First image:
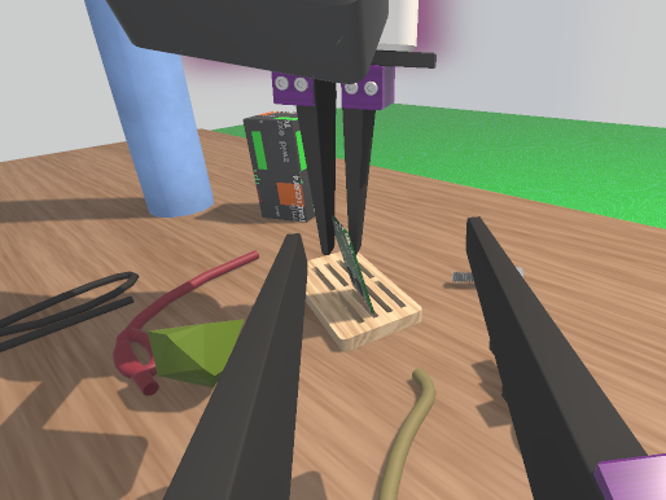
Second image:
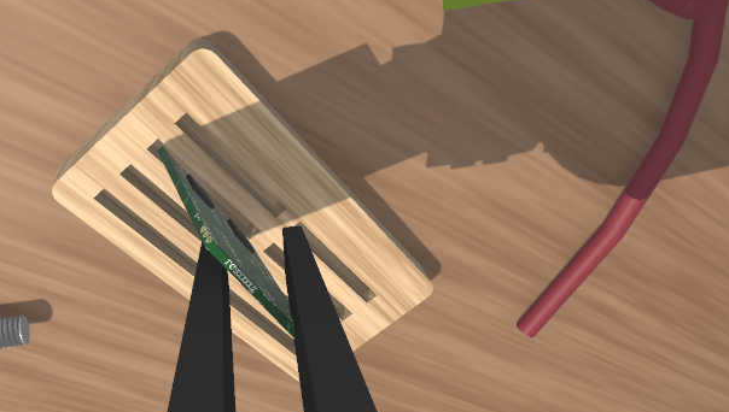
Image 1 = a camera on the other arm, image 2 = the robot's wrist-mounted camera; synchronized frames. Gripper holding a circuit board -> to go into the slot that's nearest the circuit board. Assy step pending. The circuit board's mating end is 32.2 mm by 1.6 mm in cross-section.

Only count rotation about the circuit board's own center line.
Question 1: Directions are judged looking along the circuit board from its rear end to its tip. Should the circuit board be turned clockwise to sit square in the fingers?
yes
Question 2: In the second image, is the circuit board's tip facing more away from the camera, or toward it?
away
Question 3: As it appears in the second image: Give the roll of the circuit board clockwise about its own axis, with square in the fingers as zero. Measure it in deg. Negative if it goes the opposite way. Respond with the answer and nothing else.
-33
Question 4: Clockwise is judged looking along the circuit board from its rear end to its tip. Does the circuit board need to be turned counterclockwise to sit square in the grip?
no
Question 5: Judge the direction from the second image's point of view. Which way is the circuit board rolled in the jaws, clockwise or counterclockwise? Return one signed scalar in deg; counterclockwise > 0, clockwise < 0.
33
